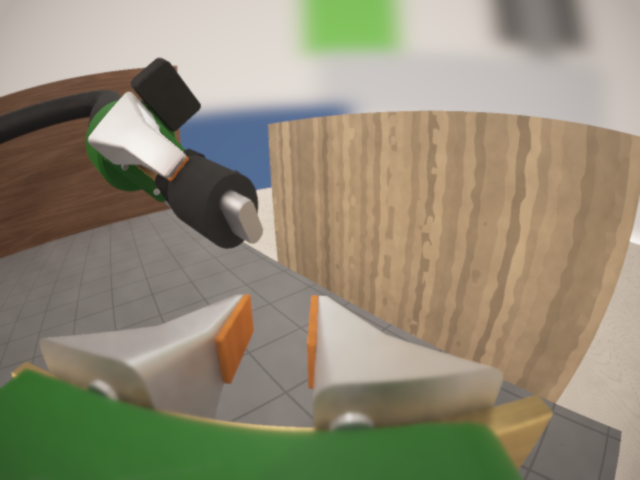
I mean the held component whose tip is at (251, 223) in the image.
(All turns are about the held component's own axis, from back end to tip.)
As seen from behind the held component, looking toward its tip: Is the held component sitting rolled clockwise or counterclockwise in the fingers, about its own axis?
counterclockwise
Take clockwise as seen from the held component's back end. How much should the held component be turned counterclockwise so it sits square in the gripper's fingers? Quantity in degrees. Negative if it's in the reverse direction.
-14
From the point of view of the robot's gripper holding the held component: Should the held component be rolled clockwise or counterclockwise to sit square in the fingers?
clockwise
